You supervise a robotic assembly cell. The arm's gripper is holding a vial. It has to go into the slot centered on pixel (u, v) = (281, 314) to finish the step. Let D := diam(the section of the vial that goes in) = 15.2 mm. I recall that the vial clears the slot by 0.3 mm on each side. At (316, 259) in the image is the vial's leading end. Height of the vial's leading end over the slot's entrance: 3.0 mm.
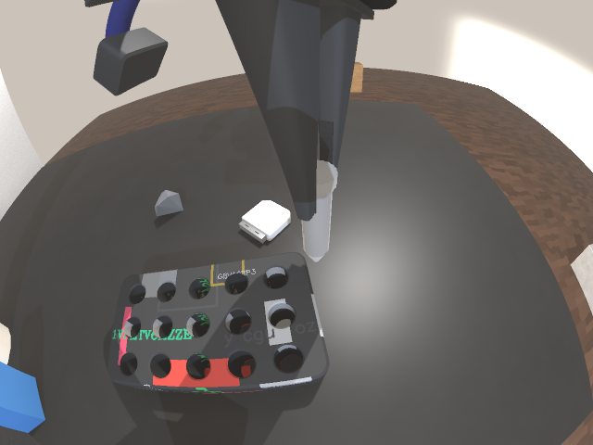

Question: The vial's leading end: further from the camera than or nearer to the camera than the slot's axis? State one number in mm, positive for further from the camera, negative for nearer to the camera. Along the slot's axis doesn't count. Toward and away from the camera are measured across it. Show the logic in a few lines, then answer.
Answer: Tip at (316, 259), slot at (281, 314)
Gap along the axis ≈ 3.0 mm
Pushed straight in, it lands at (316, 261)
Its miss has a component of 48.8 px further from the camera
Scale that way ≈ 1.45 px/mm
Offset = 48.8 / 1.45 = 33.7 mm
So: 33.7
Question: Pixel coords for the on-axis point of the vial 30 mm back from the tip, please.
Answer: (316, 228)
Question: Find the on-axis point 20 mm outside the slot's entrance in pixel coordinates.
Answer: (276, 301)
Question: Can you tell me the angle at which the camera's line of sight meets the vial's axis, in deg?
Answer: 33°
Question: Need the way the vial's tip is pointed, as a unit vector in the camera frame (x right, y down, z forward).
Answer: [0.06, 0.67, 0.74]
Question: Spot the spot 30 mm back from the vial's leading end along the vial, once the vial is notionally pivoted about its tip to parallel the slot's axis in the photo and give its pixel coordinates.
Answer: (316, 228)
